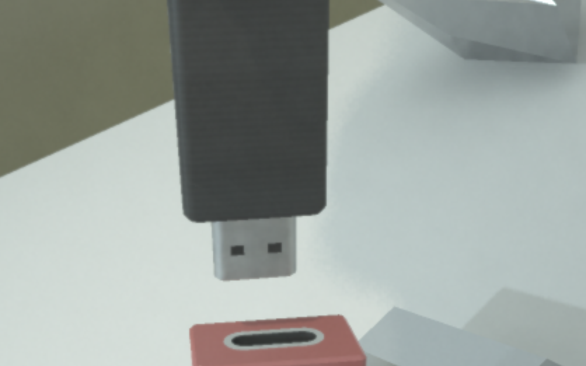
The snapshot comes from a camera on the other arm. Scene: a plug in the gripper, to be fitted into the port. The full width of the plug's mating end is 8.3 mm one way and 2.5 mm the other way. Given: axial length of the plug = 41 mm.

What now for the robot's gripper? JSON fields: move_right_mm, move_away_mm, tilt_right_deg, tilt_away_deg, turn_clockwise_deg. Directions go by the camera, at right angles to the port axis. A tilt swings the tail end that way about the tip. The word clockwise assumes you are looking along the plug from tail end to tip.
{"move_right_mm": 1.7, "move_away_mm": -1.7, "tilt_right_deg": 0, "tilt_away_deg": 6, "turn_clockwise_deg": 0}

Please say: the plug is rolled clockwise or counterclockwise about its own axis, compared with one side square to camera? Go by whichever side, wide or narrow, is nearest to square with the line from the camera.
Counterclockwise

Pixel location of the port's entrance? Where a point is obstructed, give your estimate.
(274, 338)

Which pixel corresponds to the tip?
(255, 274)

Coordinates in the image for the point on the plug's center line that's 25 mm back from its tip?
(247, 11)

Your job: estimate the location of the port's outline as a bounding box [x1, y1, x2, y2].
[231, 331, 316, 346]

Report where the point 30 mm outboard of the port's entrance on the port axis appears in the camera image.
(267, 25)

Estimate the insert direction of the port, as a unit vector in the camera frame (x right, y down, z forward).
[0.02, 0.91, 0.41]

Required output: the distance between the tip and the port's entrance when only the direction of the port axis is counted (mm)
6.4 mm

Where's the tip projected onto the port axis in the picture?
(272, 280)

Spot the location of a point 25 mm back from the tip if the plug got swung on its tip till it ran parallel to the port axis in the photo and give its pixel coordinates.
(247, 8)

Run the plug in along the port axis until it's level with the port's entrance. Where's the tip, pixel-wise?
(257, 332)

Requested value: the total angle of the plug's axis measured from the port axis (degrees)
6°
